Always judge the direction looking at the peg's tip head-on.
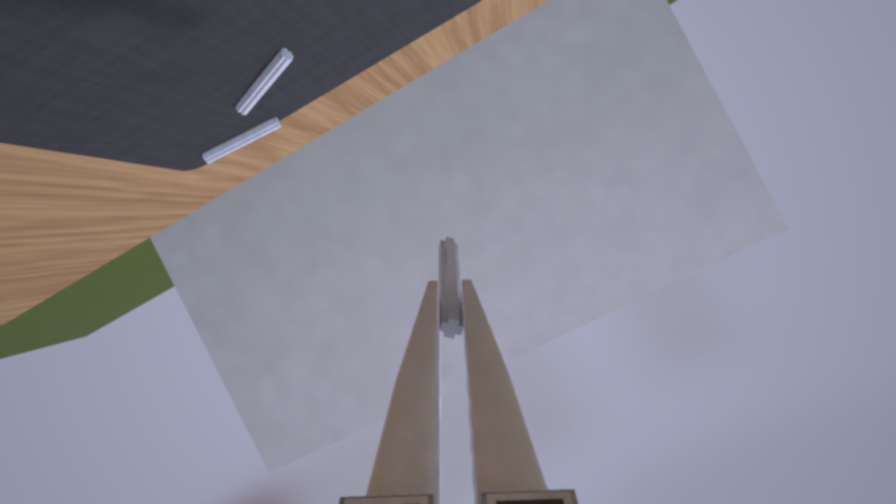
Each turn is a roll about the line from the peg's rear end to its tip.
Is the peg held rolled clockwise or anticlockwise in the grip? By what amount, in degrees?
anticlockwise, 16.9°

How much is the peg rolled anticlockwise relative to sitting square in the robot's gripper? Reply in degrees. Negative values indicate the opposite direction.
16.9
